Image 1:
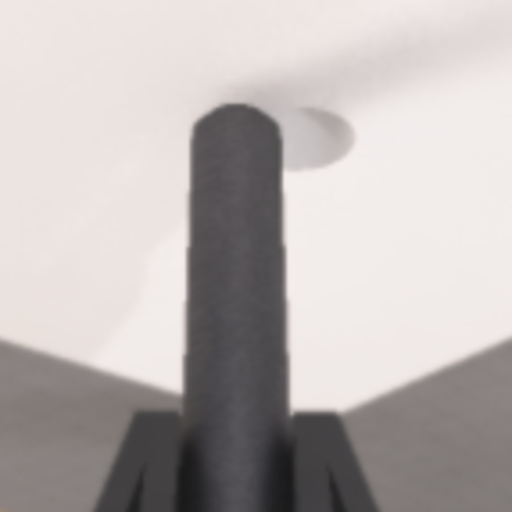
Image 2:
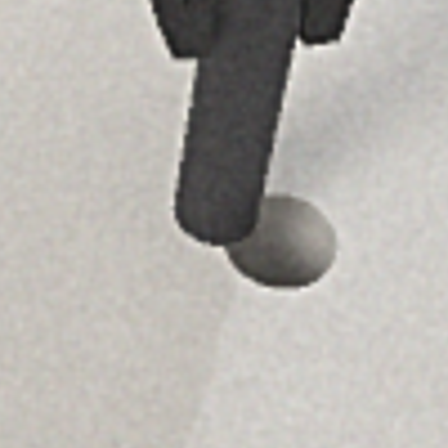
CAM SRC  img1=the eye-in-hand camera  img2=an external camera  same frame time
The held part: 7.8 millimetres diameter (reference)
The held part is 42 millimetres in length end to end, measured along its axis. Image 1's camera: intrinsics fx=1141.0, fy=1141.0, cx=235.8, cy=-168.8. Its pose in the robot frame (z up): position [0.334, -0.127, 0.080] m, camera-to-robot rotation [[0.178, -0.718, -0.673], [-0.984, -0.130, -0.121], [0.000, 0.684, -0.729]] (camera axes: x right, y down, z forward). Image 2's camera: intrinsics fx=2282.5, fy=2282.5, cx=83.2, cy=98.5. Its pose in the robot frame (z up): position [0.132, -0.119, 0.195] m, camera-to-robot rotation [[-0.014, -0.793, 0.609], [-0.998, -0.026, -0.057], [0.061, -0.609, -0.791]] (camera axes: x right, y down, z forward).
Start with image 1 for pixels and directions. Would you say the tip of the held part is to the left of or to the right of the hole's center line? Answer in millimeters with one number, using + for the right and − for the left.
-5.3
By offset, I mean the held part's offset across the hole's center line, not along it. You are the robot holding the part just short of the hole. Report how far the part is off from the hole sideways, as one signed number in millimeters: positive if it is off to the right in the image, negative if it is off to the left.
-5.3 mm
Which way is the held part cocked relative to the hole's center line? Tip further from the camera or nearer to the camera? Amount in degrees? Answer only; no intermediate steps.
0°
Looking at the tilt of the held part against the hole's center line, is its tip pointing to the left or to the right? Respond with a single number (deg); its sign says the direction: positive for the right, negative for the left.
0
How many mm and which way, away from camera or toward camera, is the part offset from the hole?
3.5 mm toward the camera.
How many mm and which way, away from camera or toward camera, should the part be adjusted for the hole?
3.5 mm away from the camera.
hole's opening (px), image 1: (297, 140)
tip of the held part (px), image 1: (236, 120)
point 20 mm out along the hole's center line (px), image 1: (307, 373)
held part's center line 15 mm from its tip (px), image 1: (236, 291)
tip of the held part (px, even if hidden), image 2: (214, 217)
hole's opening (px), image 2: (280, 241)
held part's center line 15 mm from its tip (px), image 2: (233, 118)
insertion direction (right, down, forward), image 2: [-0.06, 0.61, 0.79]
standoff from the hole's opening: 0.1 mm
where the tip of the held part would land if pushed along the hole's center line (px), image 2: (214, 218)
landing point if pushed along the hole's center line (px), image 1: (236, 119)
